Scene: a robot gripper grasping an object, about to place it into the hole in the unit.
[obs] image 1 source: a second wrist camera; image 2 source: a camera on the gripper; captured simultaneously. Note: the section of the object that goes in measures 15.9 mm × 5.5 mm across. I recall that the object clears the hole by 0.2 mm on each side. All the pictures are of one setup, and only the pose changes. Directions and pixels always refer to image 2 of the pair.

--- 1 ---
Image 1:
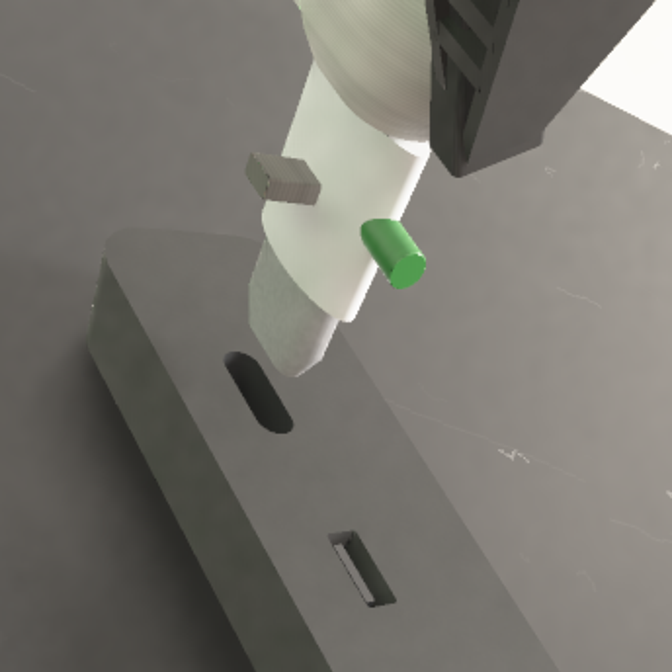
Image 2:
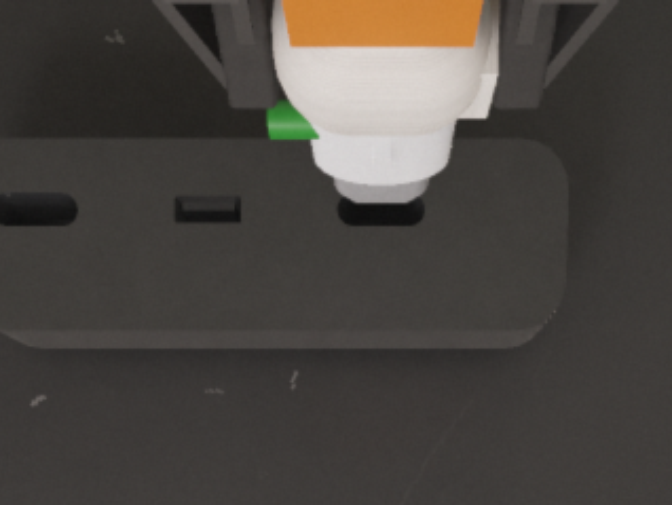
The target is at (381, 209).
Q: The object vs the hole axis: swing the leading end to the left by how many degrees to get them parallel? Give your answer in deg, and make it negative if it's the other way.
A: -0.1

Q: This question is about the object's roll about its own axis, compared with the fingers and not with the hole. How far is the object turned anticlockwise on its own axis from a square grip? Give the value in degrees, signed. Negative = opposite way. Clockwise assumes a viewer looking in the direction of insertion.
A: 0.0

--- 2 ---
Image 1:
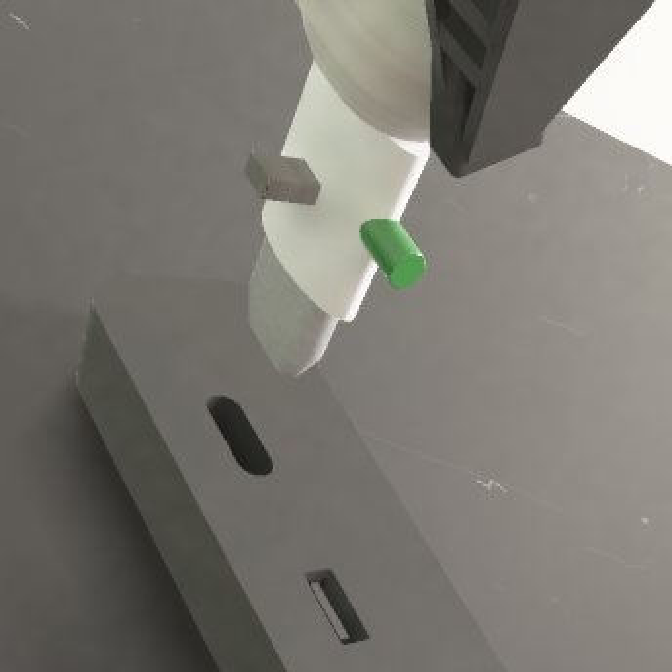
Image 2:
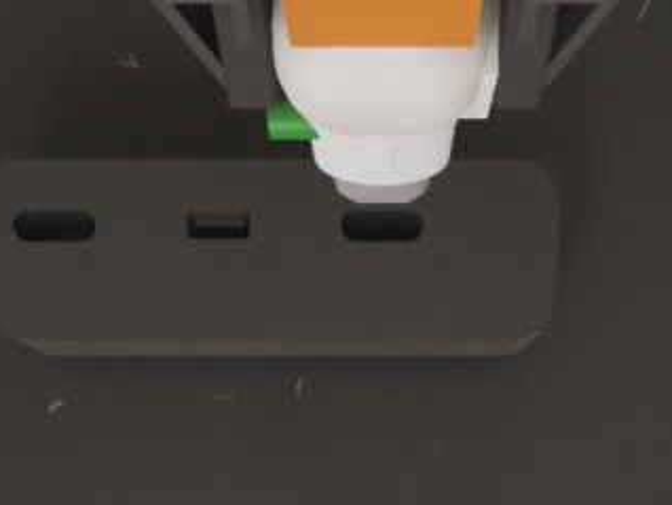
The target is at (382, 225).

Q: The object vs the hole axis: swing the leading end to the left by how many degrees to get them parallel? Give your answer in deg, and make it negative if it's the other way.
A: 0.0

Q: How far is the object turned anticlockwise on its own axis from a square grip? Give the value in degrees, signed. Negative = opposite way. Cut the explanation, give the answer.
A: 0.0

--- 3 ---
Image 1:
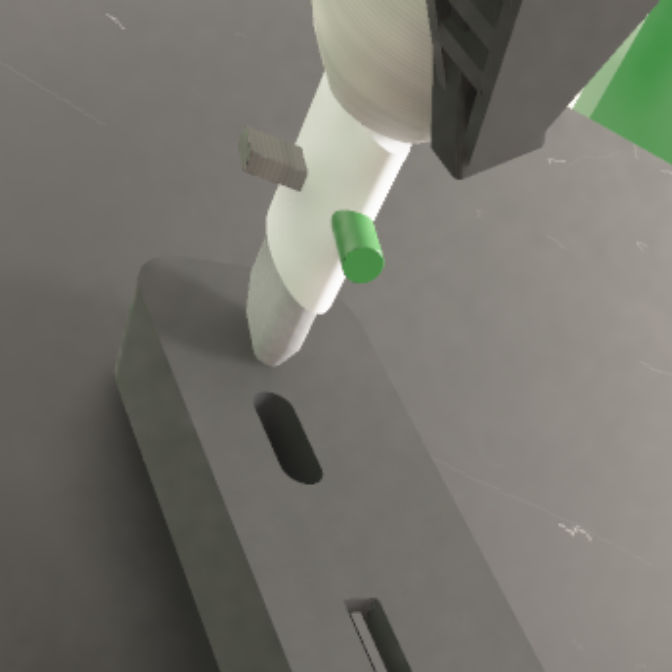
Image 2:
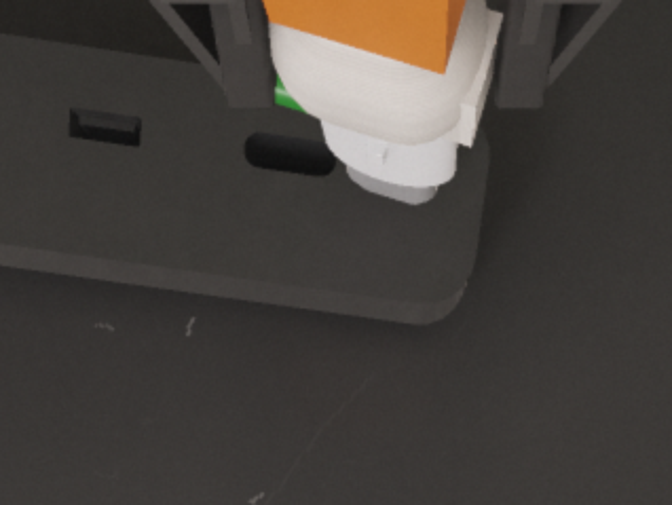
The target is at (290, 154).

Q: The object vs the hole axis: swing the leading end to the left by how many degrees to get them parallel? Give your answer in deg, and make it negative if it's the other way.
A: 4.1

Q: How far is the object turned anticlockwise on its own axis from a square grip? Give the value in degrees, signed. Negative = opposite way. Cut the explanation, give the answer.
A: -17.0
